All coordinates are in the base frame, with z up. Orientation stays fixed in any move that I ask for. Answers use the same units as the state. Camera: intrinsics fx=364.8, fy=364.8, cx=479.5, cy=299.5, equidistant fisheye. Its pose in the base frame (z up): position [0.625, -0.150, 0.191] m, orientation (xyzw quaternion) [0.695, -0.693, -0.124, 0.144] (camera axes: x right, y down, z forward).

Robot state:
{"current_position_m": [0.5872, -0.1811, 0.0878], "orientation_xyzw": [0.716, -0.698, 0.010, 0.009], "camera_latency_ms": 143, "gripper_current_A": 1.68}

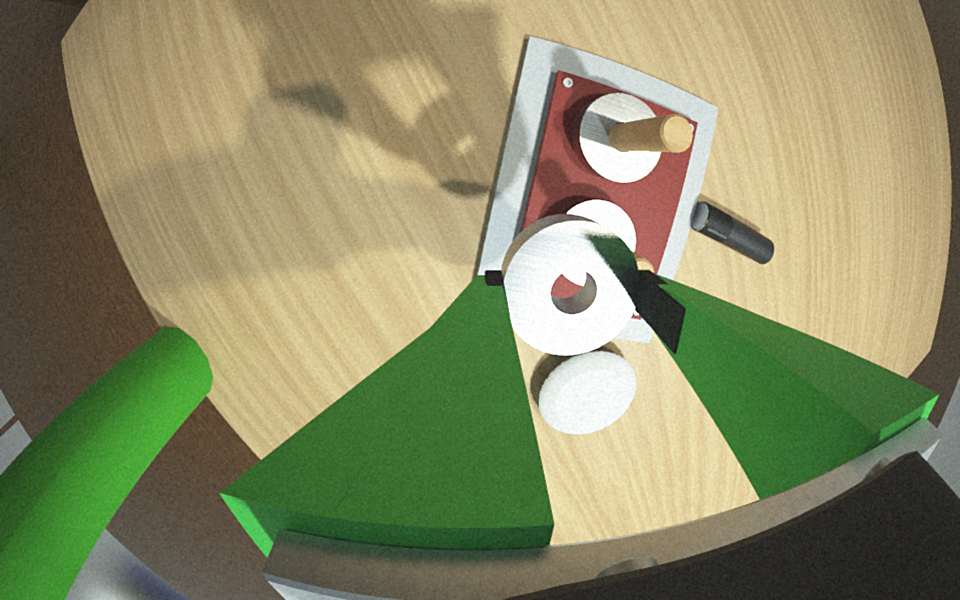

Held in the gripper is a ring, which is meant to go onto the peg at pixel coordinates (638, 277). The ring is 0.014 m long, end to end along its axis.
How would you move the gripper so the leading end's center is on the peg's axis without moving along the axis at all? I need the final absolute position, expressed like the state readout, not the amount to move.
[0.5868, -0.2103, 0.0878]
